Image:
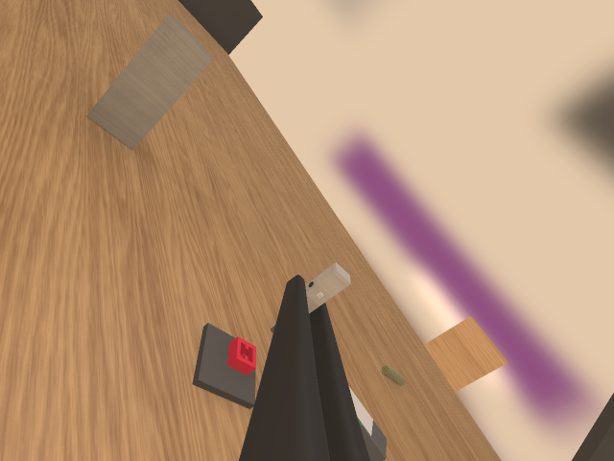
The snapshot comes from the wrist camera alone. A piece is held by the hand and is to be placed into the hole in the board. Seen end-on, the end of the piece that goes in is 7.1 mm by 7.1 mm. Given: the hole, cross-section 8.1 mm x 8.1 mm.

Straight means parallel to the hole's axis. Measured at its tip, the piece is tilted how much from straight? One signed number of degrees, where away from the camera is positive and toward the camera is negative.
+7°

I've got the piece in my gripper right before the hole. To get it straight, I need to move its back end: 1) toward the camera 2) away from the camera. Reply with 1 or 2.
2

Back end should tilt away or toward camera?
away

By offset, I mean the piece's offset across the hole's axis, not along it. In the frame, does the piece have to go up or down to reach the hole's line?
It has to go down in the frame.

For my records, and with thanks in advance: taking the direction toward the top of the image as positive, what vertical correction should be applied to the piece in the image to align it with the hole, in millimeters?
-3.2 mm

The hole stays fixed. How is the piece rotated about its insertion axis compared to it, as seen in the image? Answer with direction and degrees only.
clockwise 10 degrees

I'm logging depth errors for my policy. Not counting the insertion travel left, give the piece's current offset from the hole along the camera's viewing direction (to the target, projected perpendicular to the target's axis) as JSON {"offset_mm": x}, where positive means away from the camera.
{"offset_mm": 2.5}

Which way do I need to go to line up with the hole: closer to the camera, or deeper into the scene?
Closer to the camera.

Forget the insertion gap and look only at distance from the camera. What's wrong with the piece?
Too far from the camera.
